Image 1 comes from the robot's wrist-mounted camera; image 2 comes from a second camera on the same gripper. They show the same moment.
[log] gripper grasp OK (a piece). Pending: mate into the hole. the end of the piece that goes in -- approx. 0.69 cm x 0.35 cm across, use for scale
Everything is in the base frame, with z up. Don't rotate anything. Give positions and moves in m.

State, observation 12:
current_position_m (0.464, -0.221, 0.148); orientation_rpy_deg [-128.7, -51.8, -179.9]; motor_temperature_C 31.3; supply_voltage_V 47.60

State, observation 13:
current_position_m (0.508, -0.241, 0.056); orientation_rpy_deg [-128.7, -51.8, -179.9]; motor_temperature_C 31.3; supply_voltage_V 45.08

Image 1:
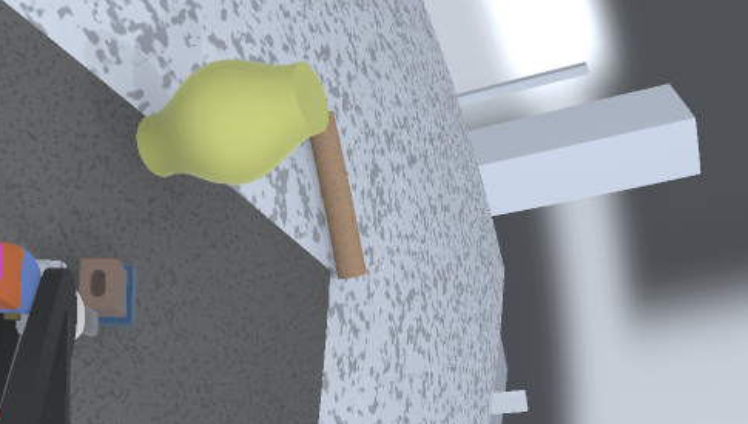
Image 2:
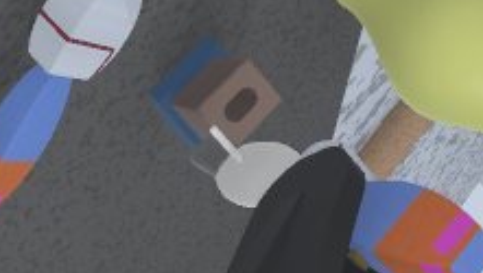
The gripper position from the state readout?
(0.508, -0.241, 0.056)
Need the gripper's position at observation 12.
(0.464, -0.221, 0.148)
